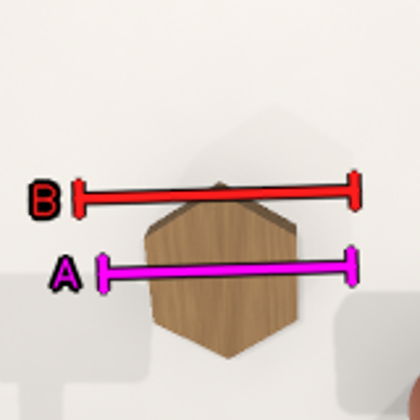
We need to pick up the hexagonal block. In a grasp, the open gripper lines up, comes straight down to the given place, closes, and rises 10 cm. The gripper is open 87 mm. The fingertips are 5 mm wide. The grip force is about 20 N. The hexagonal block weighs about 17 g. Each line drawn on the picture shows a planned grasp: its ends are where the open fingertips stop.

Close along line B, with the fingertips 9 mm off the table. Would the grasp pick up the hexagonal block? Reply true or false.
false
